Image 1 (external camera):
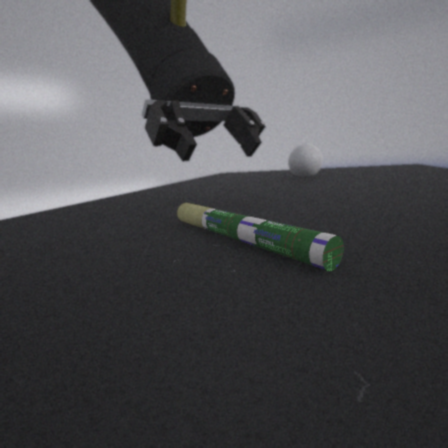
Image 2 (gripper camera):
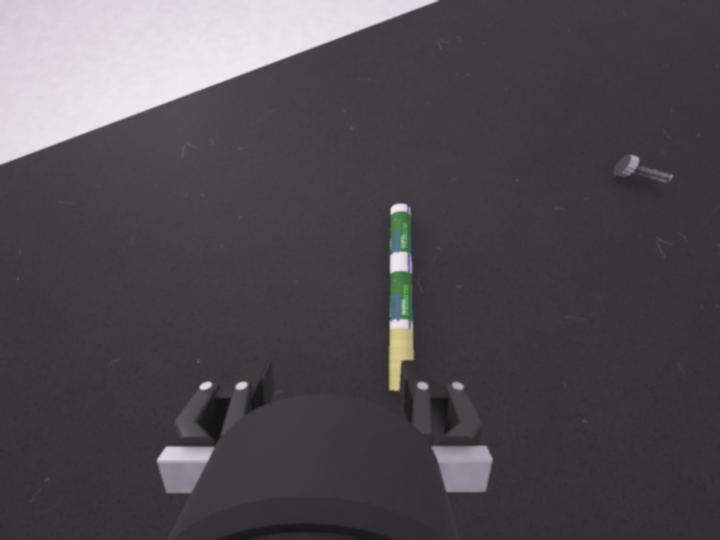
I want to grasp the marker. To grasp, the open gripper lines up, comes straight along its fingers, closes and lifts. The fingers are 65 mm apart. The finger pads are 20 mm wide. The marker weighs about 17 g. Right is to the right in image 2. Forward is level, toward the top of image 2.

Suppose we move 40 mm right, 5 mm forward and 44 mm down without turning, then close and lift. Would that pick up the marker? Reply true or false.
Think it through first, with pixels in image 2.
Open fingertips: (352, 368) and (450, 368)
Their height above the table: 13 mm
Way in: clear.
The fingers overlap it by 11 mm from their tips.
Width at the pads: 15 mm
Once gripped, the pads press on it head-on.
Weight: about 17 g
Center of mass: (401, 289)
The pads can hold that.
Answer: true
